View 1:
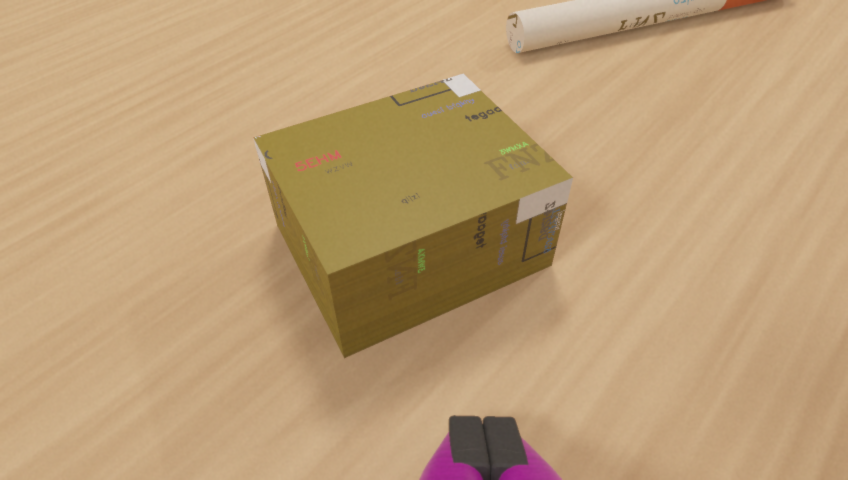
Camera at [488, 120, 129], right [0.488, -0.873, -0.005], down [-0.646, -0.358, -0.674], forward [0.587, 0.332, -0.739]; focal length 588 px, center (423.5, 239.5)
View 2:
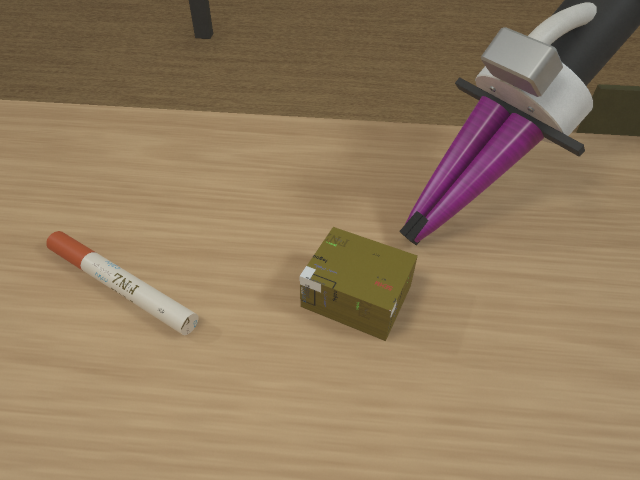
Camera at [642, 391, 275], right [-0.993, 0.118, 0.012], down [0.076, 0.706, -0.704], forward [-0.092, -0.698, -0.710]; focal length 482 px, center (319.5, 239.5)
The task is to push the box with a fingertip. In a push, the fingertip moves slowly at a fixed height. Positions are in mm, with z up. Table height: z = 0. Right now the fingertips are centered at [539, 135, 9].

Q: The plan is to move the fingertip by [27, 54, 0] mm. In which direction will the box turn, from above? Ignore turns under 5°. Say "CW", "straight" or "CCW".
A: CW

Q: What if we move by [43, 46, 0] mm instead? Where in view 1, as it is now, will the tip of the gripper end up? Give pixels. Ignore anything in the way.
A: [396, 234]

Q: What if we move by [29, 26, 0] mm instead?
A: [436, 297]
